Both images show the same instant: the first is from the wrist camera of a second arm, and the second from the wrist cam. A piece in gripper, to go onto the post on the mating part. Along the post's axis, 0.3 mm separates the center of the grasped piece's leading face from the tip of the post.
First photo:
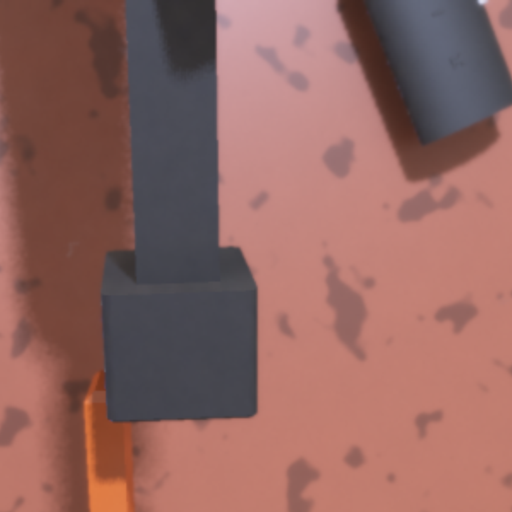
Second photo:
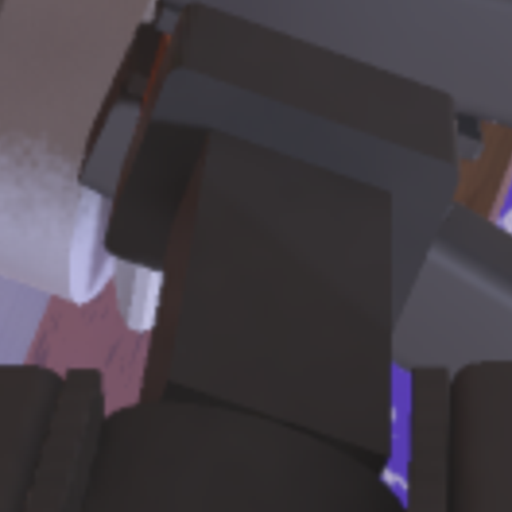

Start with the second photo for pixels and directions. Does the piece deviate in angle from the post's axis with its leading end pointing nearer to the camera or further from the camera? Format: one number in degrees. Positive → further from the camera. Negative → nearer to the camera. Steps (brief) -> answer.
Leading end at (287, 135)
30 mm back along its center line: (266, 350)
If it were straight, that would be at (257, 346)
The difference has a component of 2.0 px further from the camera
At about 15.96 px/mm, that's 2.0 / 15.96 = 0.1 mm
Its back end leans asin(0.1 / 30) = 0° that way
Answer: 0

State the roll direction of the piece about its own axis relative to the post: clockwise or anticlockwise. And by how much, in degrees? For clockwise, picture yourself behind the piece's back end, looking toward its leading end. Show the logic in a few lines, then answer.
Across its leading end, its midline runs from (151, 86) to (422, 183)
Matched to the post, that would run from (155, 78) to (418, 190)
So it's rolled about 4° anticlockwise
Answer: 4° anticlockwise

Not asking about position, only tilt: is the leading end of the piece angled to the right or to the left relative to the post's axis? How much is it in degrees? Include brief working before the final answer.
Leading end at (287, 135)
30 mm back along its center line: (266, 350)
If it were straight, that would be at (257, 346)
The difference has a component of 10.4 px to the right
At about 17.96 px/mm, that's 10.4 / 17.96 = 0.6 mm
Its back end leans asin(0.6 / 30) = 1° that way, so its leading end points to the left
Answer: 1° left

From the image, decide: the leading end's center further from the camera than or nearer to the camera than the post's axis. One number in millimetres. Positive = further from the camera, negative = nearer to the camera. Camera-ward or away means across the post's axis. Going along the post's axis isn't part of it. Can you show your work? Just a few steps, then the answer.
The second photo: leading end at (287, 135), post at (189, 201)
The first photo: leading end at (179, 387), post at (106, 379)
Let g be the gap along the axis, d the offset away from the second photo's camera, and s the offset to the right in the second photo
s ≈ 5.7 mm
In the second photo it looks -5.8 mm out along the axis: 0.43 g + 0.9 d - 0.04 s = -5.8
In the first photo it looks -1.1 mm out along the axis: 0.96 g - 0.04 d - 0.29 s = -1.1
Solving: g = 0.3 mm, d = -6.3 mm
Answer: -6.3

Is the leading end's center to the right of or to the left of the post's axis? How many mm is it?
5.7 mm right

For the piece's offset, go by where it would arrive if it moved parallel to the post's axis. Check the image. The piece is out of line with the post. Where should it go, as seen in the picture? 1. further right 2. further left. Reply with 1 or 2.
2
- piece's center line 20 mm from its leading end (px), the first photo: (173, 181)
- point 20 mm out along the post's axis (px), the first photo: (97, 181)
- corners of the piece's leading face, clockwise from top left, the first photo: (111, 360), (240, 355), (259, 418), (106, 424)
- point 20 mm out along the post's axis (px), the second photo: (158, 339)
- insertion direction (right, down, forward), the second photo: [0.04, -0.36, 0.93]
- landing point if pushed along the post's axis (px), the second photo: (288, 133)
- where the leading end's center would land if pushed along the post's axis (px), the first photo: (179, 390)

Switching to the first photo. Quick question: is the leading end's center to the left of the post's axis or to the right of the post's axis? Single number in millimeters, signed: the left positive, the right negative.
-7.2

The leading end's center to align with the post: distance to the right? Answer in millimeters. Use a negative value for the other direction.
-7.2
